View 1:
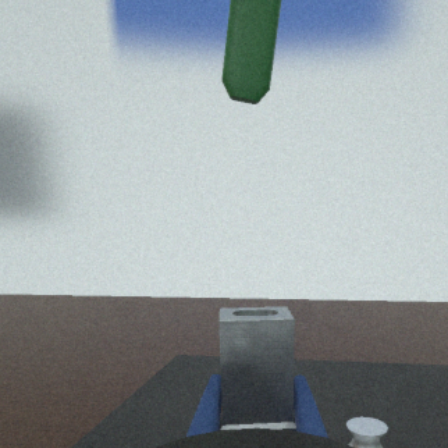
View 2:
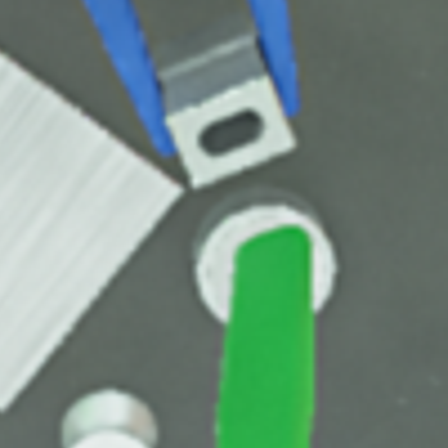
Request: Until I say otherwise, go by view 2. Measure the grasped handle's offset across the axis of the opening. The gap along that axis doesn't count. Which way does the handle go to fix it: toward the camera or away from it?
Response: Toward the camera, 2.3 mm.

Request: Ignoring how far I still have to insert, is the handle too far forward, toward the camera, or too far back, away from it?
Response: It's too far back.

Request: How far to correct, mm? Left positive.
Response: 2.6 mm

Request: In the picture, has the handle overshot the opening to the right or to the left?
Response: It has overshot to the right.

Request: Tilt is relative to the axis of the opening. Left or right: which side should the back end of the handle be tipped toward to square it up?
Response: Right

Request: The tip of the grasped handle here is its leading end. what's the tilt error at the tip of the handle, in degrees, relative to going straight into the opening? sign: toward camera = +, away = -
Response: +5°

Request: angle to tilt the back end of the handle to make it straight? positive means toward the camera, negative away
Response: +5°
